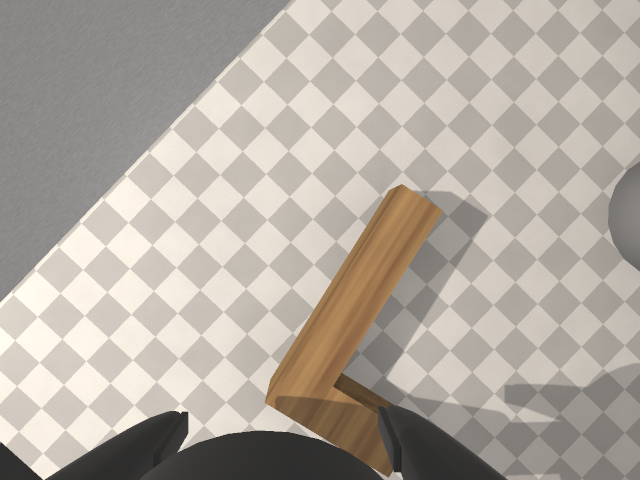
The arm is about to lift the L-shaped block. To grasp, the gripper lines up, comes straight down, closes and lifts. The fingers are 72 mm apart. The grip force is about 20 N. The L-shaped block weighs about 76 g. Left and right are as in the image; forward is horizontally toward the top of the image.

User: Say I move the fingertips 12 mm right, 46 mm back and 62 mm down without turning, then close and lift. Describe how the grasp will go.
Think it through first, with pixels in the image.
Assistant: Open fingertips: (245, 453) and (379, 449)
Their height above the table: 10 mm
Way in: a finger hits the L-shaped block at (388, 465).
Answer: A finger hits the L-shaped block on the way in.
